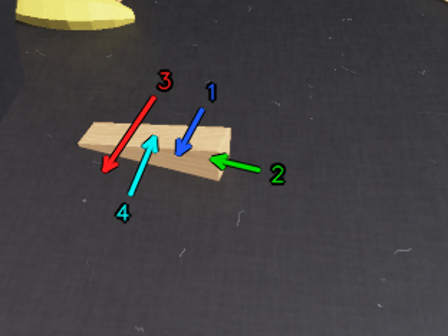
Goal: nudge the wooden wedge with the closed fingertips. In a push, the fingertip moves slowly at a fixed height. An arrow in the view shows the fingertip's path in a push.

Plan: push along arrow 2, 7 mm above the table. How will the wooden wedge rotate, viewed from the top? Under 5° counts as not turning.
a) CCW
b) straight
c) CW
b
